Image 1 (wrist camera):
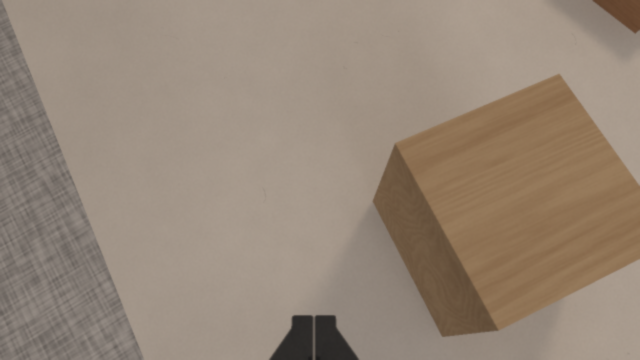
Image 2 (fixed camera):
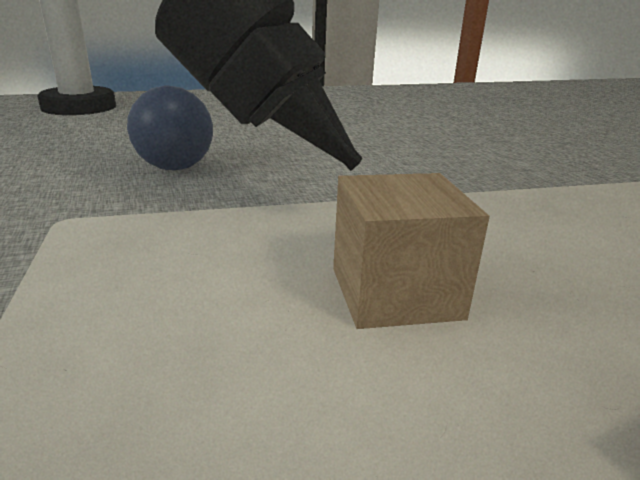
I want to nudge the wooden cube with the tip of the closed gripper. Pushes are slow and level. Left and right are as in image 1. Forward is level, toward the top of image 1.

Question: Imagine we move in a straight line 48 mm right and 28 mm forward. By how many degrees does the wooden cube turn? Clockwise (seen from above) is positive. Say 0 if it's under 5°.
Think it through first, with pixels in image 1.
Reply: The push goes from (313, 325) to (478, 224).
In image 1, it goes mostly right.
The center of mass is at (495, 216). Projected to the push's height, it's at (519, 198).
The push's line passes through the center of mass.
Pushing right, through the center of mass, slides it with almost no turn.
Answer: 0
